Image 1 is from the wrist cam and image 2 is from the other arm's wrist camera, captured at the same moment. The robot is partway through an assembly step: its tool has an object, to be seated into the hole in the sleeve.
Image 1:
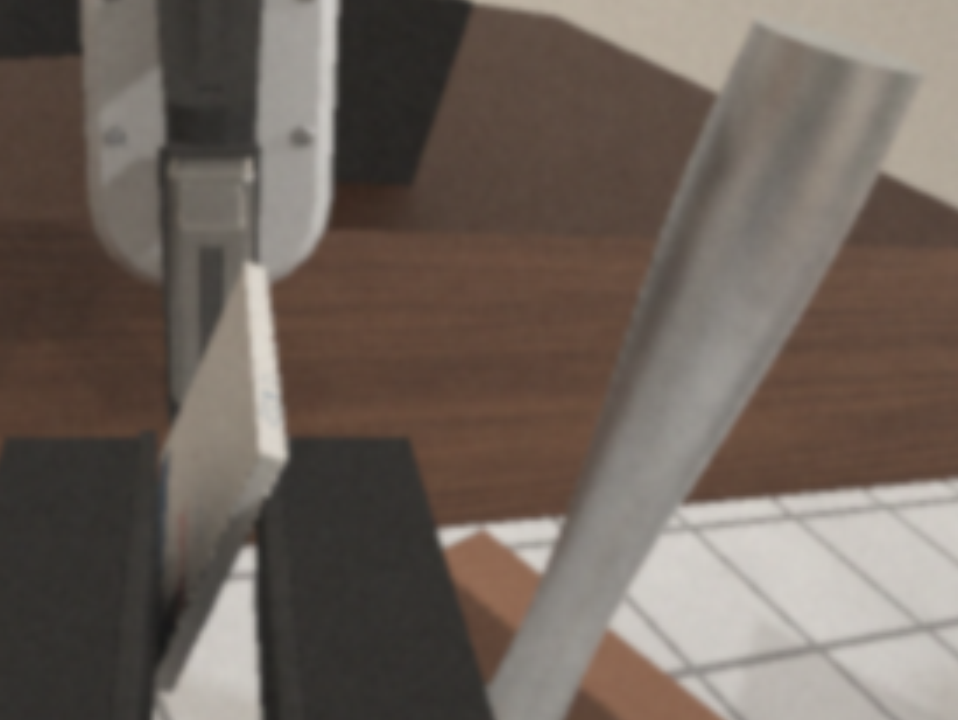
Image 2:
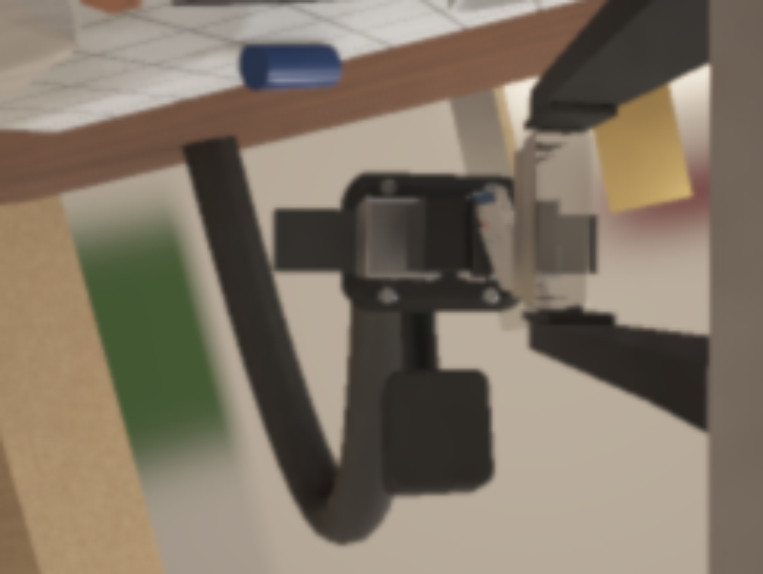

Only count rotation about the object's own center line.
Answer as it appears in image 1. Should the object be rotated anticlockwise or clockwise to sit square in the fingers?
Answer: anticlockwise

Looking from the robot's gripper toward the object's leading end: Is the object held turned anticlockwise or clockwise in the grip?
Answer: clockwise

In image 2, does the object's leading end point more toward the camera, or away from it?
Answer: toward
